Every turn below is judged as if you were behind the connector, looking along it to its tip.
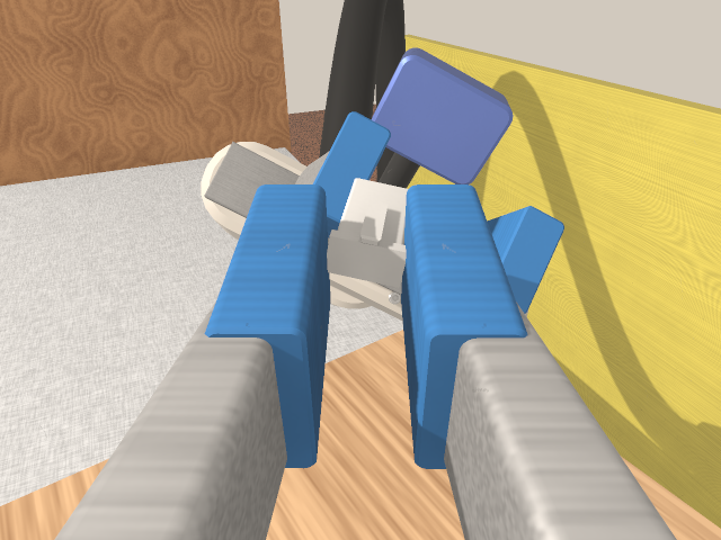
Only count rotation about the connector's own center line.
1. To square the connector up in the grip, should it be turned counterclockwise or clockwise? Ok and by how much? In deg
10° counterclockwise
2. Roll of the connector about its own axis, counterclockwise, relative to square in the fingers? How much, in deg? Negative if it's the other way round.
-10
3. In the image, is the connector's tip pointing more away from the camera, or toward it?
Away
